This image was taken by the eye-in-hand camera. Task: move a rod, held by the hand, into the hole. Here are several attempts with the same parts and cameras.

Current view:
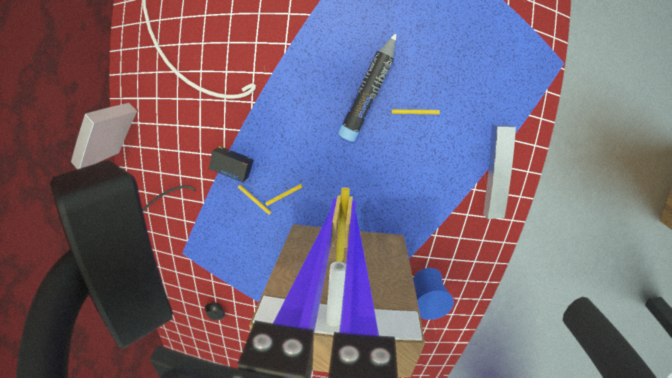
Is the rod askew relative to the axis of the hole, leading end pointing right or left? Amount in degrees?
0.0°
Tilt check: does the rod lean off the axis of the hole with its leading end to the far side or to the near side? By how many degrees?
0.0°
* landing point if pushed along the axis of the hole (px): (338, 266)
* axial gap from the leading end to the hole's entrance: 5.2 mm

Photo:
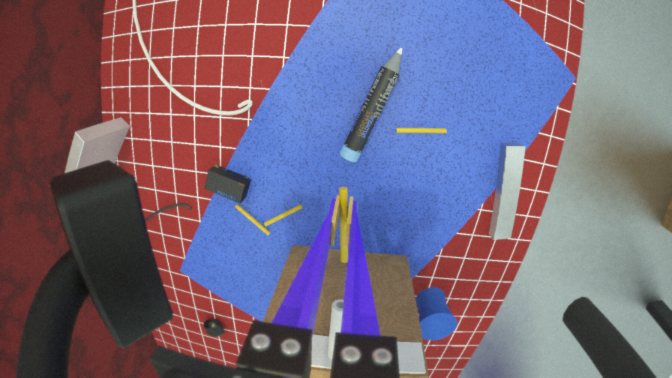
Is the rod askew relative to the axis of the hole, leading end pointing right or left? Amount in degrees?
right, 5.4°
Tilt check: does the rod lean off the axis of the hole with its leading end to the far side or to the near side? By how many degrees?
near side, 2.0°
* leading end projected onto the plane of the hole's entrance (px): (341, 285)
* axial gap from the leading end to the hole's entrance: 20.2 mm

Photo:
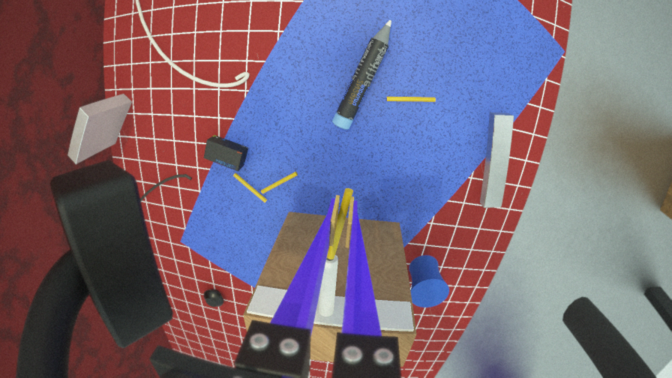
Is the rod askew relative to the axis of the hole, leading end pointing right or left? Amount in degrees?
left, 9.4°
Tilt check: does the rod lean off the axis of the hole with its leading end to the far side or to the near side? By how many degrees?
near side, 1.0°
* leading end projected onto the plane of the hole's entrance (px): (330, 259)
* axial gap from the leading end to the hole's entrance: 2.0 mm

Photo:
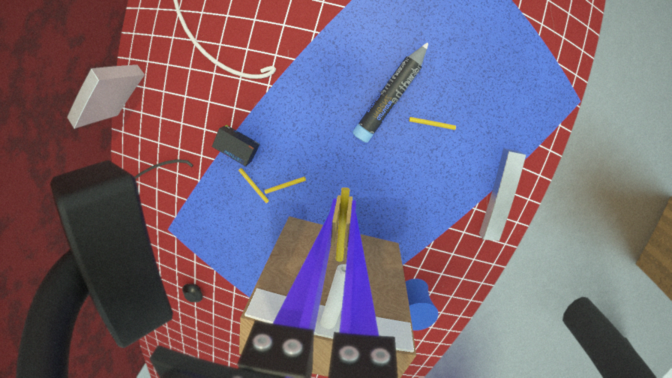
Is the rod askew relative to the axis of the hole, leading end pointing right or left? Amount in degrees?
right, 9.3°
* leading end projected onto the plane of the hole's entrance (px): (338, 262)
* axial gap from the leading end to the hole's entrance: 2.5 mm

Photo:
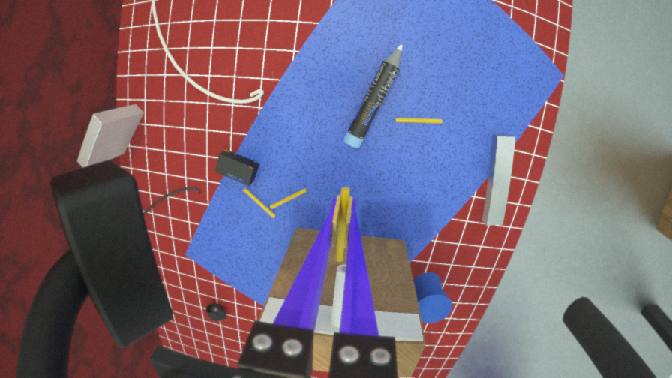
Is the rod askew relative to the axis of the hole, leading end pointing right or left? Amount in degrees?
right, 0.9°
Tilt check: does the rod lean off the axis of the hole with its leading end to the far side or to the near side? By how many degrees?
far side, 0.6°
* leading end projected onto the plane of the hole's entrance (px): (337, 273)
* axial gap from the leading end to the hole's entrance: 11.2 mm

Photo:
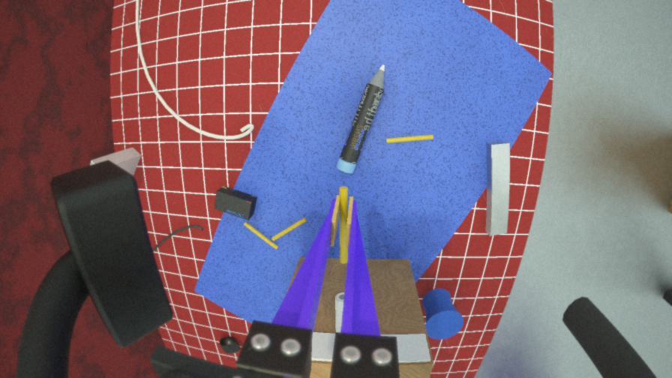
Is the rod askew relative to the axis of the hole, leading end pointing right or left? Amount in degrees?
right, 0.1°
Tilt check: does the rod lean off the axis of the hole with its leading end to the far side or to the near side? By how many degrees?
0.0°
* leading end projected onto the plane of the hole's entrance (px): (343, 297)
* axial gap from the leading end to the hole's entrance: 27.7 mm

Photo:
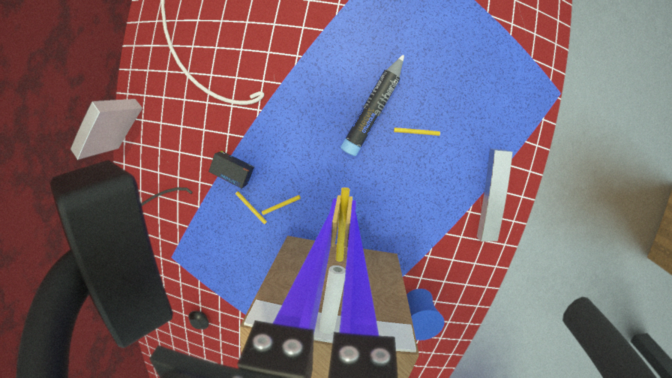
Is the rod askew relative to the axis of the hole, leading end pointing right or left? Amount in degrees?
right, 4.0°
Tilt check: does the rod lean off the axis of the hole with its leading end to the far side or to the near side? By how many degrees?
far side, 6.1°
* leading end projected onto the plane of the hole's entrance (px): (337, 268)
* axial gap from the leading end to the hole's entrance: 6.4 mm
